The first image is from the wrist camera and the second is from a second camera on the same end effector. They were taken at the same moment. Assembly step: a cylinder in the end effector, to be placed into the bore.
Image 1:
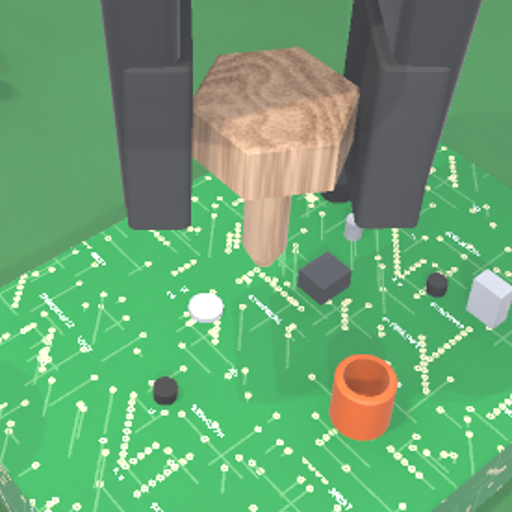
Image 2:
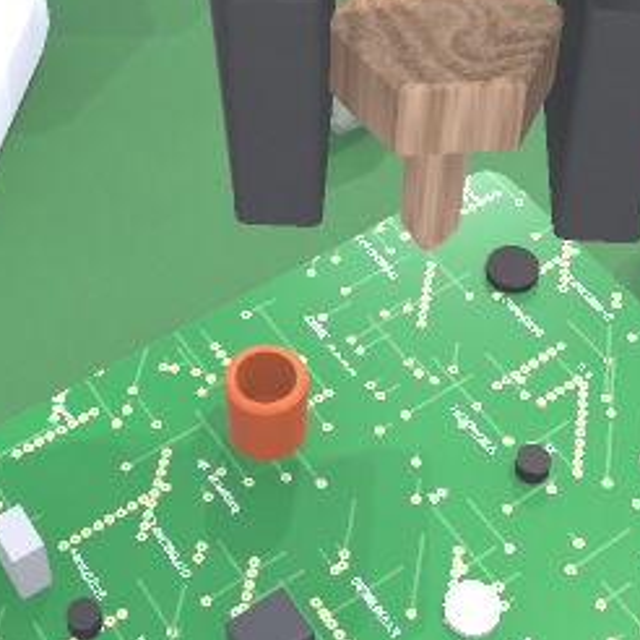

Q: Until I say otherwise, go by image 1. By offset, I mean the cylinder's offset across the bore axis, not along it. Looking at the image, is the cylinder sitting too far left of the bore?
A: Yes
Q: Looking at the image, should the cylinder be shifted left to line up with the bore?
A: No
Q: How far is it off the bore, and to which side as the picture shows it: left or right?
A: 16.8 mm to the left
